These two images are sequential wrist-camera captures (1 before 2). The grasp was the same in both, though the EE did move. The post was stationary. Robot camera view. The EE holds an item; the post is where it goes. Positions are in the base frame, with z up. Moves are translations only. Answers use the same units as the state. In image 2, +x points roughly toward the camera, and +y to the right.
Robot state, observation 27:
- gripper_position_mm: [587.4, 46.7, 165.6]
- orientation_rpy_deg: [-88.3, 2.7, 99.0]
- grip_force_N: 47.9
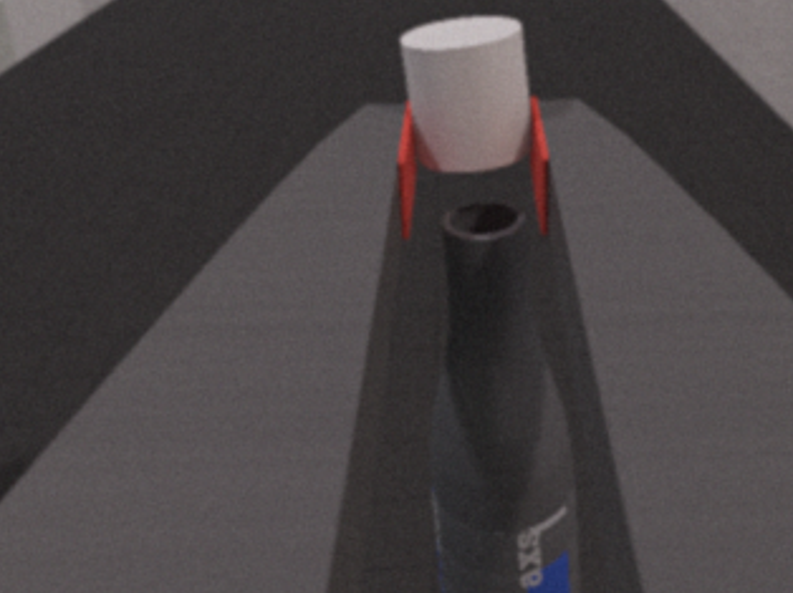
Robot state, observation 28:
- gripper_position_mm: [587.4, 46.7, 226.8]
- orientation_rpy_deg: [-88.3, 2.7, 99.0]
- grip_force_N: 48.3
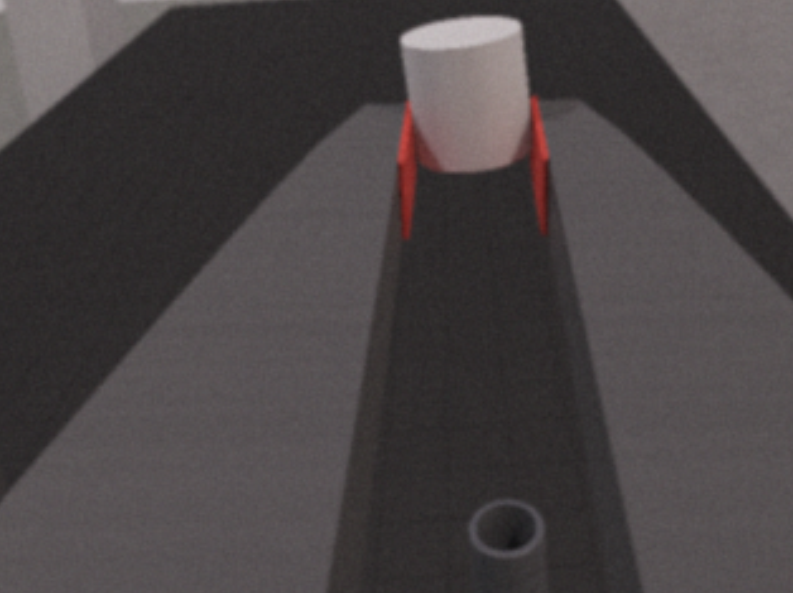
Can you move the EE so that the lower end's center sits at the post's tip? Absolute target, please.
[596.4, 48.7, 157.8]
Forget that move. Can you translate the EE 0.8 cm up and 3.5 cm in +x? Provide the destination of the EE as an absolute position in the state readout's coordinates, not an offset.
[622.4, 46.7, 234.8]
